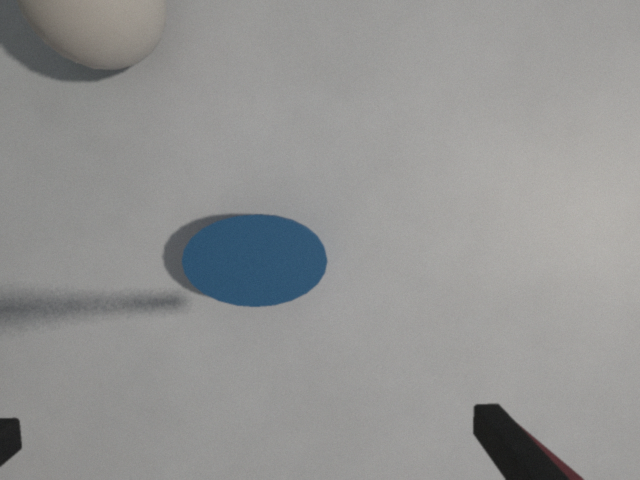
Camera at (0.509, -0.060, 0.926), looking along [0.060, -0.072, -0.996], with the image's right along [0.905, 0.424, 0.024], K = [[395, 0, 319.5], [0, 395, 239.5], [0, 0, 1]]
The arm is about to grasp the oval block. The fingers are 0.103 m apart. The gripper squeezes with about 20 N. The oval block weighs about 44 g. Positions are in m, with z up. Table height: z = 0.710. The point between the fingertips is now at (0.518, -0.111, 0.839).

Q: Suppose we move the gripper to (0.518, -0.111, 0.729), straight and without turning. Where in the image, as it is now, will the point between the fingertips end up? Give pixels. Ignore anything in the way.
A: (283, 304)

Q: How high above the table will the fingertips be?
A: 0.019 m

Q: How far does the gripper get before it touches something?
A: All the way

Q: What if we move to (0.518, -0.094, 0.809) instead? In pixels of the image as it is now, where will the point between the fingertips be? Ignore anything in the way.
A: (288, 321)

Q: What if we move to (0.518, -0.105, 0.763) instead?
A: (284, 310)

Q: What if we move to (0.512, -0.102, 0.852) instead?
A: (230, 409)
